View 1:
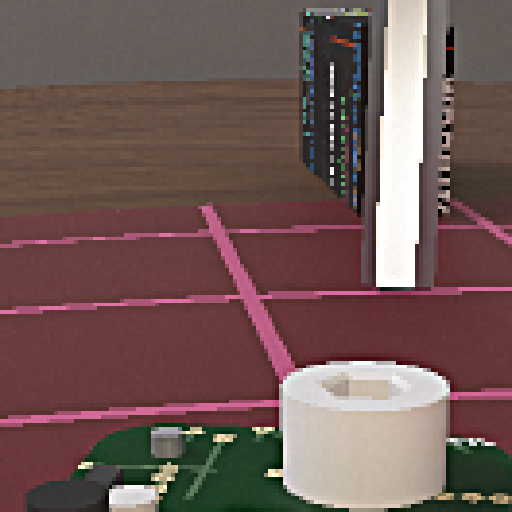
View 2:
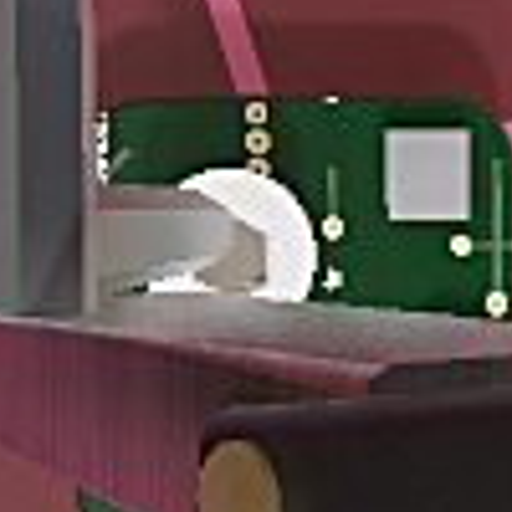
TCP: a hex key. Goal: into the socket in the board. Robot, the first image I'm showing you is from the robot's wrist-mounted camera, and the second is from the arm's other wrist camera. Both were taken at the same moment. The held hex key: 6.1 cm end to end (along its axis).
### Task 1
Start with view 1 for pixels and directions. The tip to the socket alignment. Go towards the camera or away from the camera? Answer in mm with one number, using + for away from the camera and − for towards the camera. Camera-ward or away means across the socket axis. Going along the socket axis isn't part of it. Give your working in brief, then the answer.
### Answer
Tip at [397, 289], socket at [365, 385]
Gap along the axis ≈ 8.1 mm
Pushed straight in, it lands at [394, 376]
Its miss has a component of 9.0 px away from the camera
Scale that way ≈ 3.34 px/mm
Offset = 9.0 / 3.34 = 2.7 mm
=> -2.7

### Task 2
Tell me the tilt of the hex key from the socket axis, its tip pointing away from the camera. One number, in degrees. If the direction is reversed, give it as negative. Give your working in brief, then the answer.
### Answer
If it were straight, the hex key would be seen about 77° from end-on
It's seen about 86° from end-on
Its back end leans 86 - 77 = 9° away from the camera, so its tip points towards the camera
=> -9

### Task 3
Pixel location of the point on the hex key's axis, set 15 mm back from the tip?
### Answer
[404, 119]

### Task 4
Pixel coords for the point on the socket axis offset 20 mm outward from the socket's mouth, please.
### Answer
[369, 159]

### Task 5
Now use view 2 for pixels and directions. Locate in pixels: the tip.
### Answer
[197, 230]

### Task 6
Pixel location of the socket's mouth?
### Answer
[229, 256]

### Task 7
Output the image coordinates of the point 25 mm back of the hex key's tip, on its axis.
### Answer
[146, 235]

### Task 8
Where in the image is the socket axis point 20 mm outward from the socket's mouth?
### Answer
[241, 266]

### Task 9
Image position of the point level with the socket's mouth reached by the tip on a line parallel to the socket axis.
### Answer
[195, 228]

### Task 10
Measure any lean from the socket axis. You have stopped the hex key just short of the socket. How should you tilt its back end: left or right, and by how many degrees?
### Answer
Right, 9°
